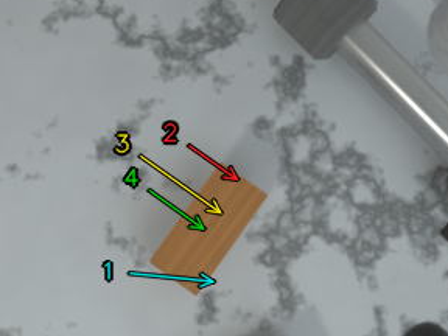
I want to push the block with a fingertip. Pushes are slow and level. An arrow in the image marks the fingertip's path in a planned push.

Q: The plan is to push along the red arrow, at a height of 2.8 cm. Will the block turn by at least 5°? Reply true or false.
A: true

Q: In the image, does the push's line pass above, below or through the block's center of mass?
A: Above it

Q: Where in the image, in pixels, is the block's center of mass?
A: (207, 230)

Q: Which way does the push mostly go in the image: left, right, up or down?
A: right
